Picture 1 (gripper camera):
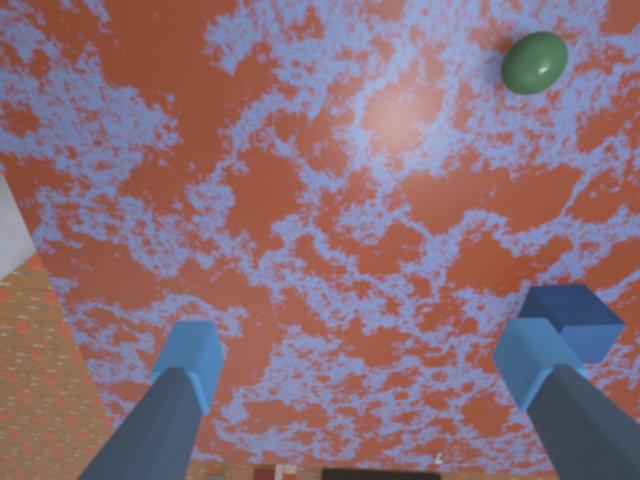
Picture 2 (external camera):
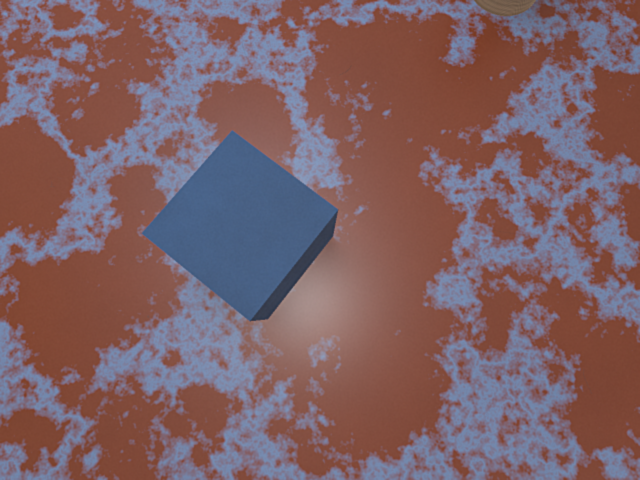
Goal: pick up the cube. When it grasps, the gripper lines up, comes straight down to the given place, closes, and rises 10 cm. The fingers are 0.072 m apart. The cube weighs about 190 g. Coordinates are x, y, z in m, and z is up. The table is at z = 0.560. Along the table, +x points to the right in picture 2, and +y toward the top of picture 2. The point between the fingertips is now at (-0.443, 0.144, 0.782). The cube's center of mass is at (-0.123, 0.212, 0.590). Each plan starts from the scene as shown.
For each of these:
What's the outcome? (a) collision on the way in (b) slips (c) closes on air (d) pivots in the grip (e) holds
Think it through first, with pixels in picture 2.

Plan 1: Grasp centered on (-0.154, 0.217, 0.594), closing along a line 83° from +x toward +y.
Open fingertips: (174, 298) and (201, 156)
Their height above the table: 0.034 m
Way in: clear.
The fingers overlap it by 0.025 m from their tips.
They meet a corner or a slope.
That's too steep for friction to hold.
Answer: b

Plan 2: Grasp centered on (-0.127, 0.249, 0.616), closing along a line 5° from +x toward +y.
Open fingertips: (156, 150) and (316, 138)
Their height above the table: 0.056 m
Way in: clear.
The fingers overlap it by 0.003 m from their tips.
They meet a corner or a slope.
That's too steep for friction to hold.
Answer: b
